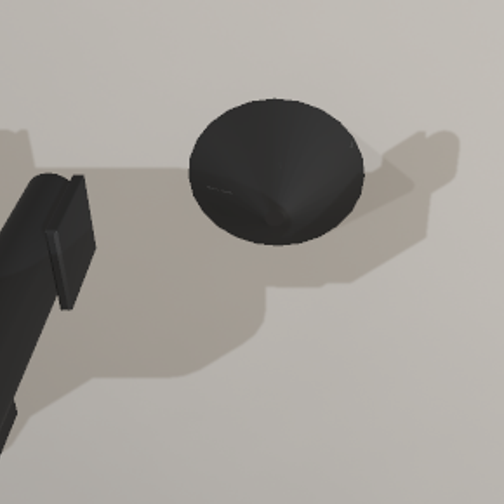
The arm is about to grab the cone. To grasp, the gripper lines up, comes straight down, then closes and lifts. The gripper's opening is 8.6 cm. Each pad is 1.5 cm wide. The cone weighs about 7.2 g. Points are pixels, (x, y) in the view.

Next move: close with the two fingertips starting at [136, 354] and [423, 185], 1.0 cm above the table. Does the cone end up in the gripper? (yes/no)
no
